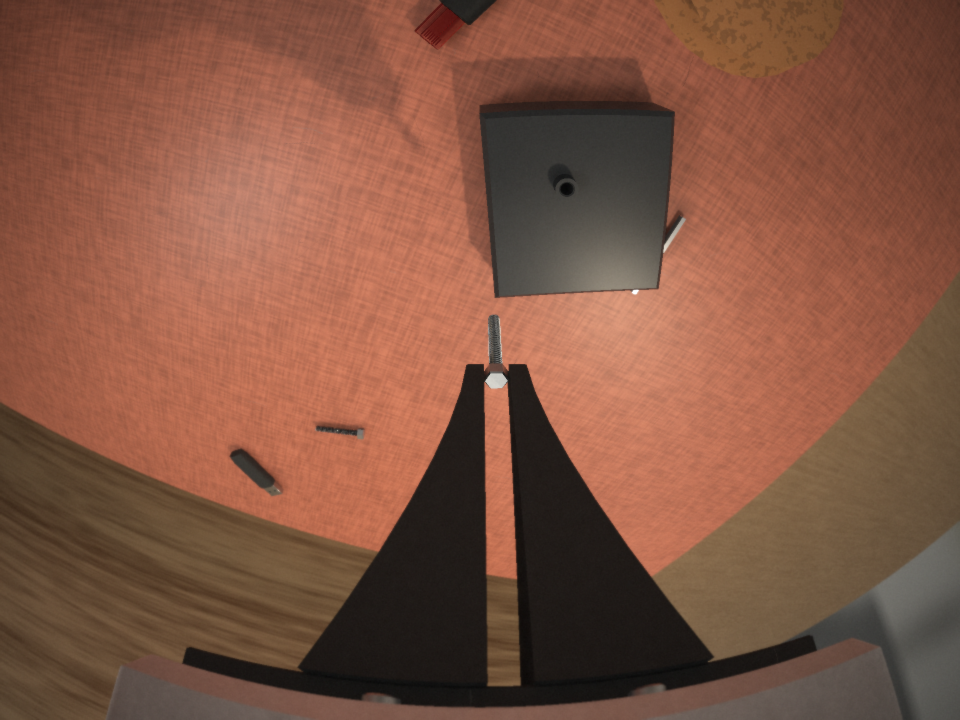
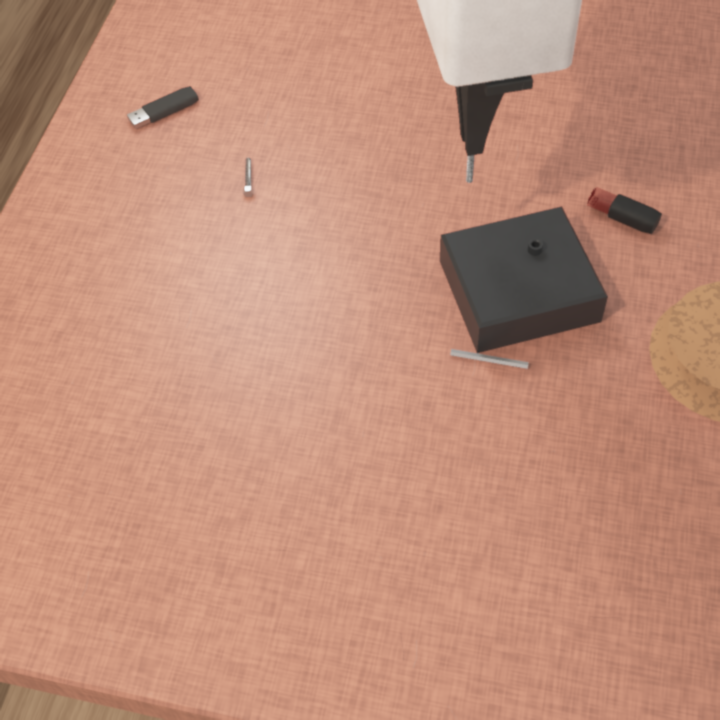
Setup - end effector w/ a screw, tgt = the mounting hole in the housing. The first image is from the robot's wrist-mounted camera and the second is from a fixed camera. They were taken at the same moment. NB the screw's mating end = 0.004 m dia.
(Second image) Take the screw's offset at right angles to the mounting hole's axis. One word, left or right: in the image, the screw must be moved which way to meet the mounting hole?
right
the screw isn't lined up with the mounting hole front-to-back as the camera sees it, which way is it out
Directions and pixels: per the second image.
back, away from the camera
